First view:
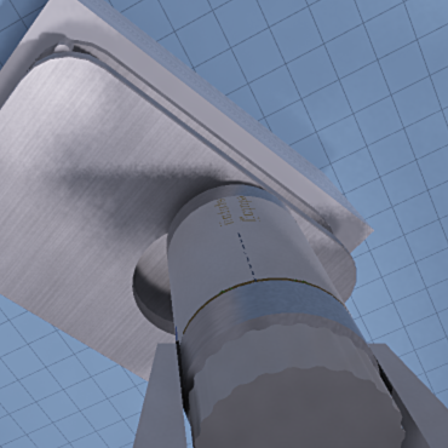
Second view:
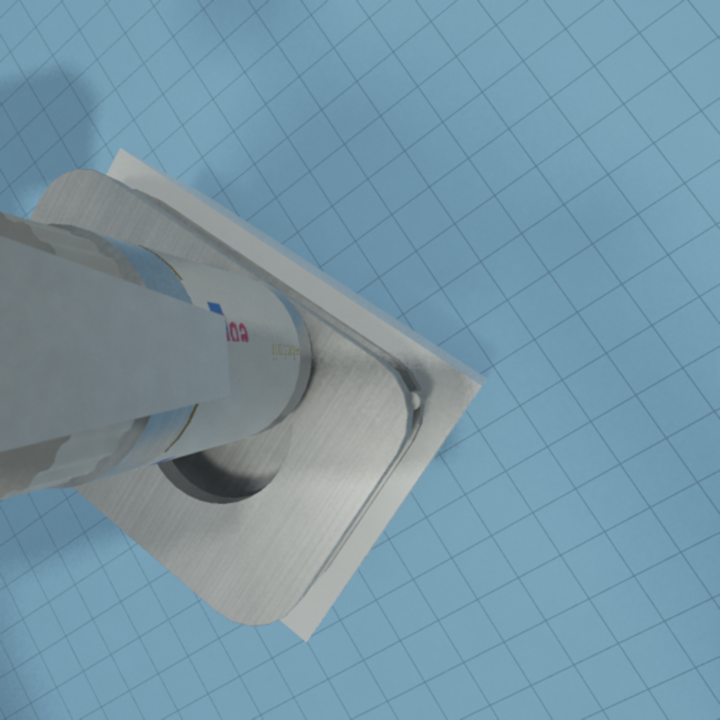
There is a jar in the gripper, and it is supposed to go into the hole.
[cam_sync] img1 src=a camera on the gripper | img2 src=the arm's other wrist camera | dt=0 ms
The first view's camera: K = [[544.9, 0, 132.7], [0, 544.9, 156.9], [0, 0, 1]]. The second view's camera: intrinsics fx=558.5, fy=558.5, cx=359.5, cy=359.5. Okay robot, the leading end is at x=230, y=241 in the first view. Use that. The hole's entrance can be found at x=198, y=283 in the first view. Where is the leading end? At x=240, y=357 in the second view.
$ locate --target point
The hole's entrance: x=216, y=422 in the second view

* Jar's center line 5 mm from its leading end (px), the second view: x=231, y=357
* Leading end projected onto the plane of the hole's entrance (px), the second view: x=243, y=357

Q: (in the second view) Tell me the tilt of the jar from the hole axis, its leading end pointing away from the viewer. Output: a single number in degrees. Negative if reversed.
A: -1
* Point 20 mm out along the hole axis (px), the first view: x=207, y=321

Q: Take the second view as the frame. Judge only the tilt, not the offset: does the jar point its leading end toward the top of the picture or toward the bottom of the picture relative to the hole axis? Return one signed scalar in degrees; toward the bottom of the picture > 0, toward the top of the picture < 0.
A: 0
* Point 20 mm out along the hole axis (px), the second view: x=176, y=430
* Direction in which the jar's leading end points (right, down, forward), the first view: [0.00, -0.37, 0.93]
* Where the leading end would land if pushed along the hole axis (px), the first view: x=230, y=239
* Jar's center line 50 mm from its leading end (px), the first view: x=264, y=344

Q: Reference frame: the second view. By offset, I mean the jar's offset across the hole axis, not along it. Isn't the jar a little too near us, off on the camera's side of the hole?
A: Yes

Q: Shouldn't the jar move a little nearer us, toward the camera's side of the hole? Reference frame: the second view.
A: No

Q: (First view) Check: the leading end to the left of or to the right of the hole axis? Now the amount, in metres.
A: Right, 0.0145 m

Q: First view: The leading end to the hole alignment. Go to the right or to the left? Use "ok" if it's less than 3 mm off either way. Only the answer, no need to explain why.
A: Left
